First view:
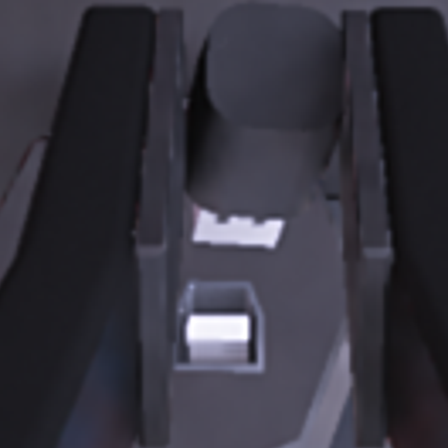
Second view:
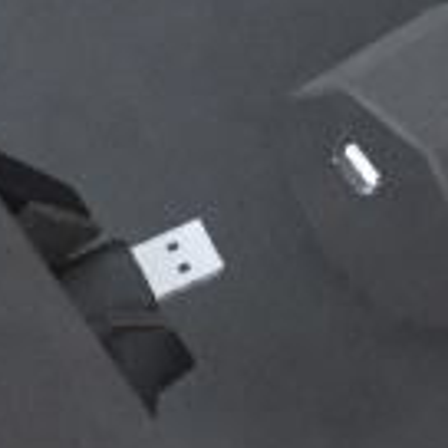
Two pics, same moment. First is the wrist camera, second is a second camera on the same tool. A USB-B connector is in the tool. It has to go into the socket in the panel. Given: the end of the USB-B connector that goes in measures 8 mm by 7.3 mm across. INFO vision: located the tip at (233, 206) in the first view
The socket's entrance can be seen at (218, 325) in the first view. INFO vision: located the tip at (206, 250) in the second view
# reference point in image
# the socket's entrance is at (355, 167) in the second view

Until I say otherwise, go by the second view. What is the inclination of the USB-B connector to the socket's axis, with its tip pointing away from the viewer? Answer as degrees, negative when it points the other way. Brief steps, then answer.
If it were straight, the USB-B connector would be seen about 69° from end-on
It's seen about 70° from end-on
Its rear end leans 70 - 69 = 1° away from the viewer, so its tip points toward the viewer
Final answer: -1
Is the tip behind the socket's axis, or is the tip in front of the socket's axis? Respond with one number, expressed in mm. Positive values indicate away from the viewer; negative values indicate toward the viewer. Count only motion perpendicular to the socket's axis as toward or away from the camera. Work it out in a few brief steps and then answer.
The second view: tip at (206, 250), socket at (355, 167)
The first view: tip at (233, 206), socket at (218, 325)
Let g be the gap along the axis, d the offset away from the second view's camera, and s the offset downward in the second view
s ≈ -1.7 mm
In the second view it looks 24.5 mm out along the axis: 0.87 g + 0.49 d = 24.5
In the first view it looks 10.4 mm out along the axis: 0.31 g + 0.93 d + 0.21 s = 10.4
Solving: g = 26.6 mm, d = 2.7 mm
Final answer: 2.7
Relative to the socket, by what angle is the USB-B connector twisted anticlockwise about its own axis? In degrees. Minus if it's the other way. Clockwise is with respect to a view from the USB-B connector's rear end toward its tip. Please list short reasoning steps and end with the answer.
Across its tip, its midline runs from (194, 226) to (219, 273)
Matched to the socket, that would run from (194, 226) to (219, 273)
So it's rolled about 0°
Final answer: 0
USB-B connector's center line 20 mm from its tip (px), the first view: (261, 117)
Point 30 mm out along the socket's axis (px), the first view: (212, 215)
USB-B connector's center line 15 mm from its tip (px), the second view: (117, 290)
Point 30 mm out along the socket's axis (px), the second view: (200, 267)
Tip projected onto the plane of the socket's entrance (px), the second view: (342, 162)
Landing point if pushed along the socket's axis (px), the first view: (236, 303)
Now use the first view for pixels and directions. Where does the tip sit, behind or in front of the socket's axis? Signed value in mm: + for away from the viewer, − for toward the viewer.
2.1
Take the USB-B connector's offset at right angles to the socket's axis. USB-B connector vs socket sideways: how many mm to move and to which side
2.1 mm, left
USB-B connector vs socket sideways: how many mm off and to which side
2.1 mm, right
